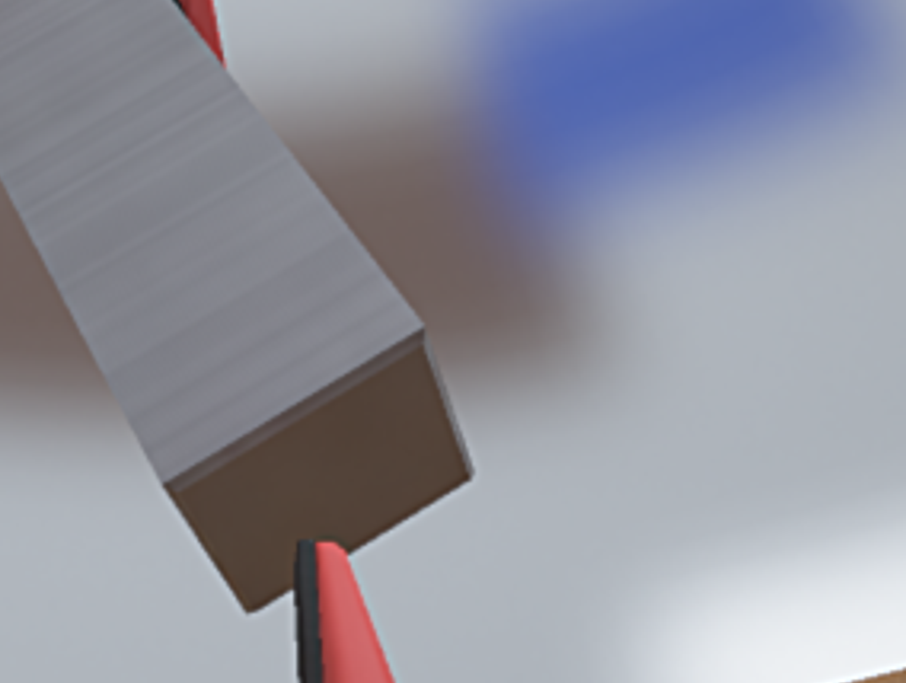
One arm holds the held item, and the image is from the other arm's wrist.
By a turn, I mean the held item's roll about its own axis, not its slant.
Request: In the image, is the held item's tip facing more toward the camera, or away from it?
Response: Toward
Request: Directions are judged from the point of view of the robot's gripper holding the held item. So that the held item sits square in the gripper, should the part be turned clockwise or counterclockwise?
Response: Counterclockwise
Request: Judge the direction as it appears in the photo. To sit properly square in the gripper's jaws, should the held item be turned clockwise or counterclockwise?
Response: Clockwise
